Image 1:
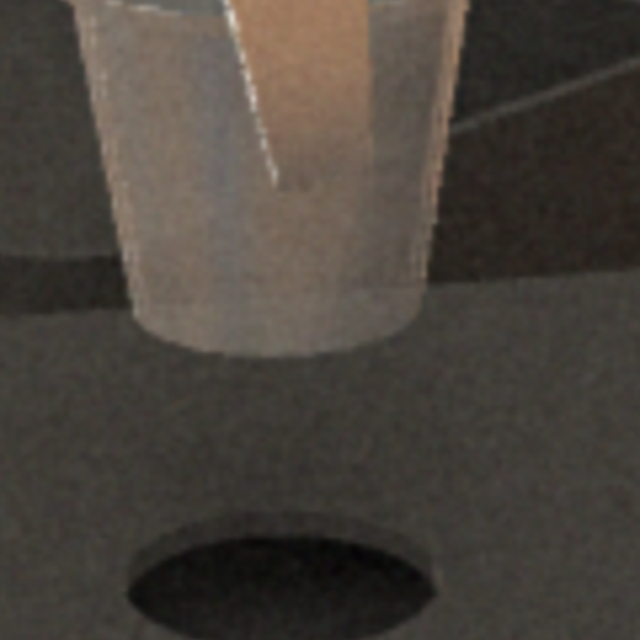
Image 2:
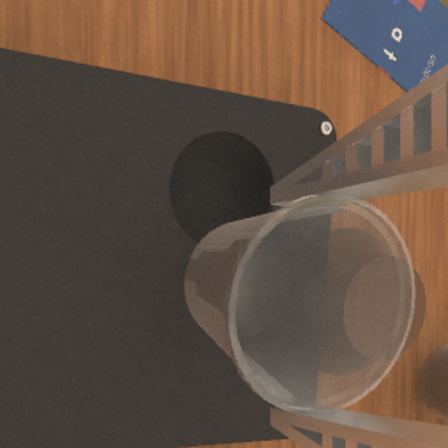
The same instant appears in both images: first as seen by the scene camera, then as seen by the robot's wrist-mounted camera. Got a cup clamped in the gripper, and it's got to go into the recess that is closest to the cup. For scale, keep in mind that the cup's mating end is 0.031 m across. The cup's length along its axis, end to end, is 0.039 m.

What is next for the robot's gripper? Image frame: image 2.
Tilt the cup's tail end 3° up in the image, pivoting on its leading end. Move the cup 24.3 mm up in the image and 5.4 mm away from the camera. Then guide it straight in.
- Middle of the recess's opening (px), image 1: (280, 578)
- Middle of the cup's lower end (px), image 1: (277, 305)
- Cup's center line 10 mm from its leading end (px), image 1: (275, 217)
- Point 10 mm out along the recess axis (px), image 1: (279, 493)
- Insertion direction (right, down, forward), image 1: [0.02, 0.89, 0.45]
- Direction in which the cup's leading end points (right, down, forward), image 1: [0.03, 0.92, 0.39]
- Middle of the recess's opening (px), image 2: (224, 191)
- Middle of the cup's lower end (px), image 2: (239, 281)
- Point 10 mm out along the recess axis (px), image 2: (240, 189)
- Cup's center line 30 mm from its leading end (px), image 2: (303, 300)
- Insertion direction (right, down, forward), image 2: [-0.44, -0.10, 0.89]
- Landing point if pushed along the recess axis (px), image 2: (206, 276)
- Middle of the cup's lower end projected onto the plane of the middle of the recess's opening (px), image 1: (279, 478)

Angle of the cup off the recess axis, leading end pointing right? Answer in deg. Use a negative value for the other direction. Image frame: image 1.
1
